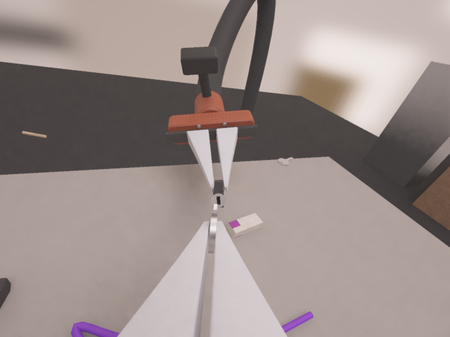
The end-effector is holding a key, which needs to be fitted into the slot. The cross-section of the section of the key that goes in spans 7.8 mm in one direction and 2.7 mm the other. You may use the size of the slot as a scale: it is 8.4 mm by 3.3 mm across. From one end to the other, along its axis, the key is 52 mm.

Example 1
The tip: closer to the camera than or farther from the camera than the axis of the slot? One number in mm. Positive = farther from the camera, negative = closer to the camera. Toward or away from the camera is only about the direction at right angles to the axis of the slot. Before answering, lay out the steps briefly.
Tip at (215, 204), slot at (218, 200)
Gap along the axis ≈ 13.0 mm
Pushed straight in, it lands at (216, 198)
Its miss has a component of 1.9 px closer to the camera
Scale that way ≈ 1.02 px/mm
Offset = 1.9 / 1.02 = 1.9 mm
Final answer: -1.9

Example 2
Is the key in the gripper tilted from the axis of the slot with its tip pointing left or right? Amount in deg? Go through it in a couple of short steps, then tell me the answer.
Tip at (215, 204)
50 mm back along its center line: (211, 242)
If it were straight, that would be at (212, 242)
The difference has a component of 0.9 px left
At about 1.66 px/mm, that's 0.9 / 1.66 = 0.5 mm
Its rear end leans asin(0.5 / 50) = 1° that way, so its tip points right
Final answer: Right, 1°

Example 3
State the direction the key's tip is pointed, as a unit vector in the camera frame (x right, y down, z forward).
[0.00, -0.26, 0.97]
